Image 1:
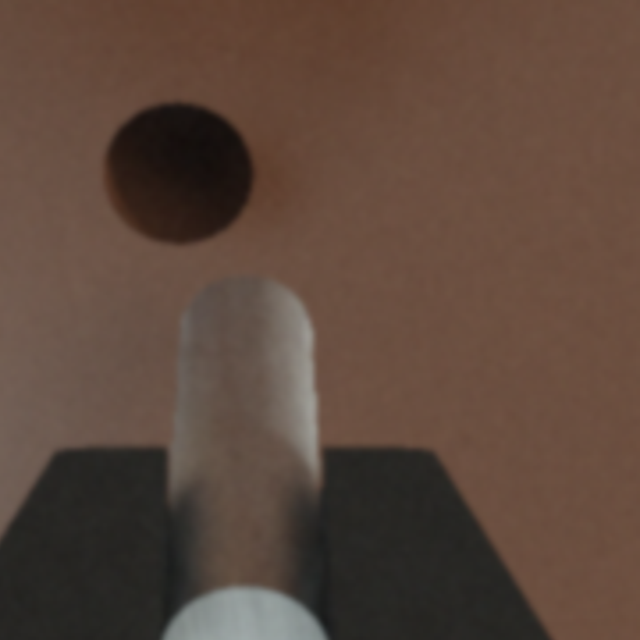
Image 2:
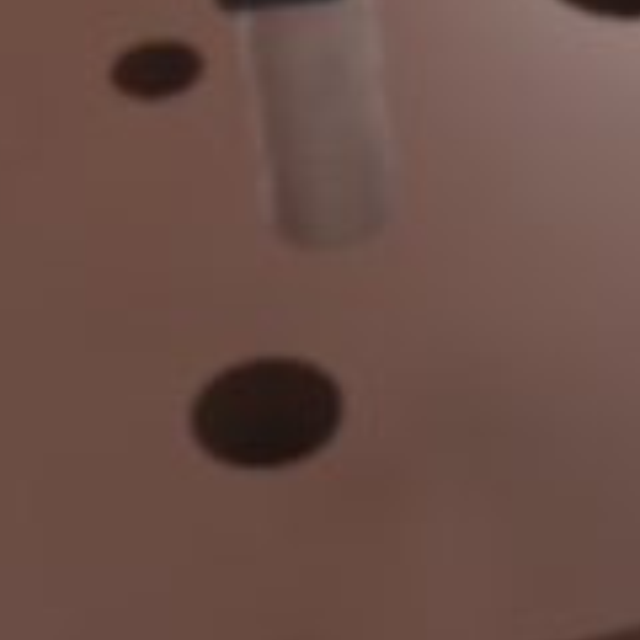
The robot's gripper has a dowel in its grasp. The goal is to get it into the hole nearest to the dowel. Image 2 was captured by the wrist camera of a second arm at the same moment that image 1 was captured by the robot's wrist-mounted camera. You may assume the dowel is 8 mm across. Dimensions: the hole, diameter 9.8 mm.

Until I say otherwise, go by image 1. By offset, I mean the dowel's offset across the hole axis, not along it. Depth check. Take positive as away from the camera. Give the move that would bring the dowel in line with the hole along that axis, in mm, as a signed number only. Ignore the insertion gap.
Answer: -5

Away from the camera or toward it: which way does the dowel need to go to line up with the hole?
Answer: toward

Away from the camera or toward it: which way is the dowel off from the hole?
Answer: away

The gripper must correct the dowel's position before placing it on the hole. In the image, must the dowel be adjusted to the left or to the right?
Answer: To the left

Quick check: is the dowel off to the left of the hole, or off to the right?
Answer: It's off to the right.
